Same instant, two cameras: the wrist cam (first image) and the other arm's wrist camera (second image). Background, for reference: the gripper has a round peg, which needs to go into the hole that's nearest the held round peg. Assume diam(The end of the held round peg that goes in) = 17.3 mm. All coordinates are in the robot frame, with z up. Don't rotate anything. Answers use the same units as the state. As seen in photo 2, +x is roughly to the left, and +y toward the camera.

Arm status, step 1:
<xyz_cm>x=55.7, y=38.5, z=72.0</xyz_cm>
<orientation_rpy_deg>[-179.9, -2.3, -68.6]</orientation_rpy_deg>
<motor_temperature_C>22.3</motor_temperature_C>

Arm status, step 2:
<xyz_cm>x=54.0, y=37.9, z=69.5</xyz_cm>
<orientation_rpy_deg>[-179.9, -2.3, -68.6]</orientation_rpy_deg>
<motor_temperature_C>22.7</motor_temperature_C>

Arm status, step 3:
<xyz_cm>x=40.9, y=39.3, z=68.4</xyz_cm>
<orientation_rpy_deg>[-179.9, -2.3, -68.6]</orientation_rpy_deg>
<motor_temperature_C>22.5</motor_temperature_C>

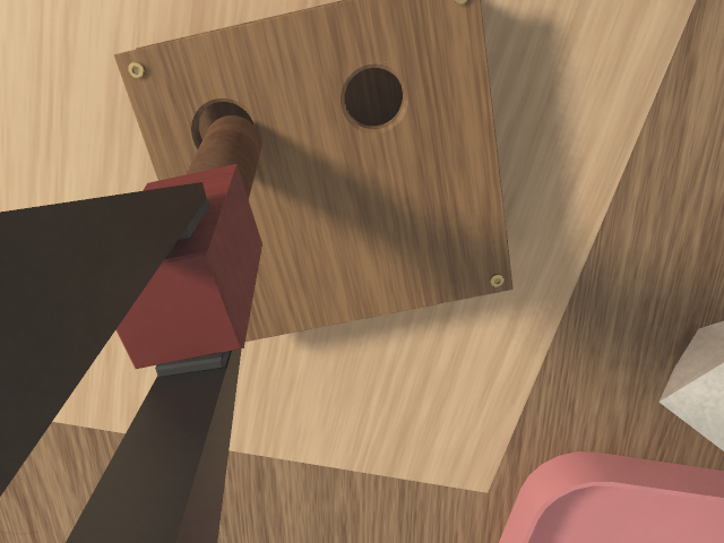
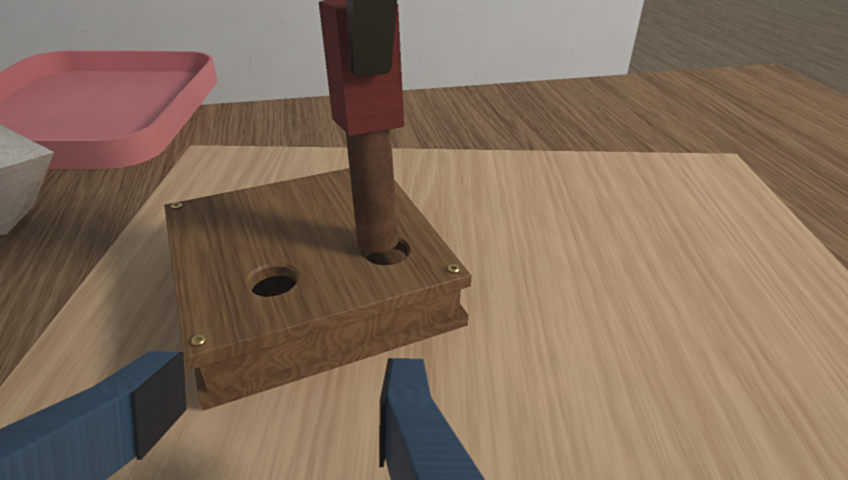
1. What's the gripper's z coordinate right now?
68.4
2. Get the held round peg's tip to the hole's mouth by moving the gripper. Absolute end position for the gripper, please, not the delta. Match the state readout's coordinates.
x=40.5, y=39.5, z=68.1
